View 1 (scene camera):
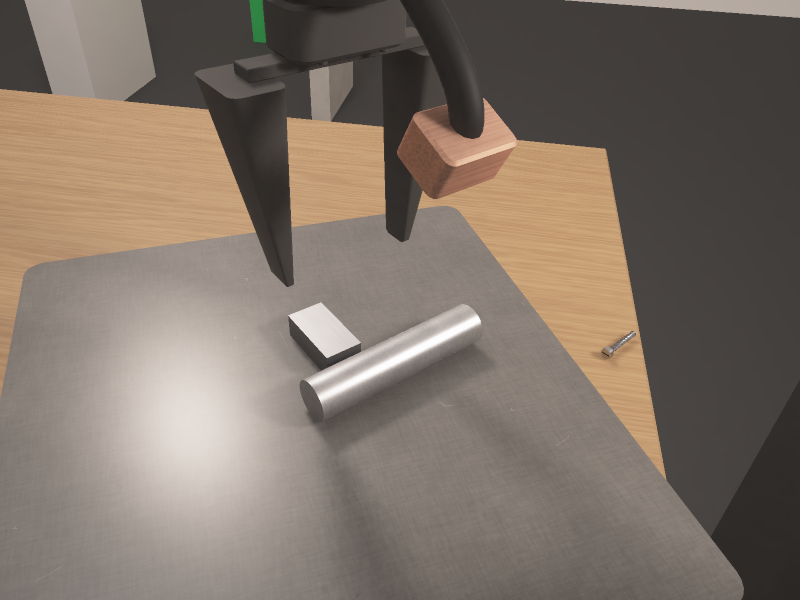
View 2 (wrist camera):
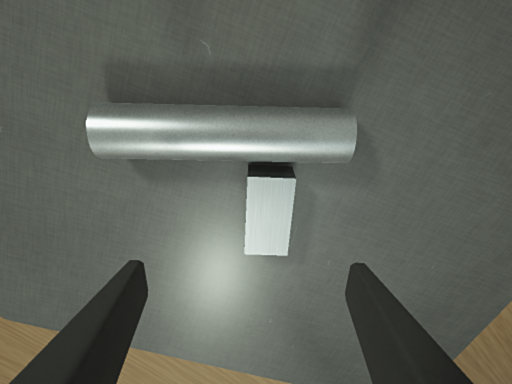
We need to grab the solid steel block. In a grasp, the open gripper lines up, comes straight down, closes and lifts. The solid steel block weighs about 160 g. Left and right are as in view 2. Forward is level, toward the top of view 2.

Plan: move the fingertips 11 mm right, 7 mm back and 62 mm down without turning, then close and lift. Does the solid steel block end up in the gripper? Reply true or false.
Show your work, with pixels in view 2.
Open fingertips: (201, 209) and (335, 211)
Their height above the table: 10 mm
Way in: clear.
The fingers overlap it by 7 mm from their tips.
Width at the pads: 24 mm
Once gripped, the pads press on it head-on.
Weight: about 160 g
Center of mass: (268, 210), 1 mm horizontally from the middle of where it's gripped
The pads can hold that.
Answer: true
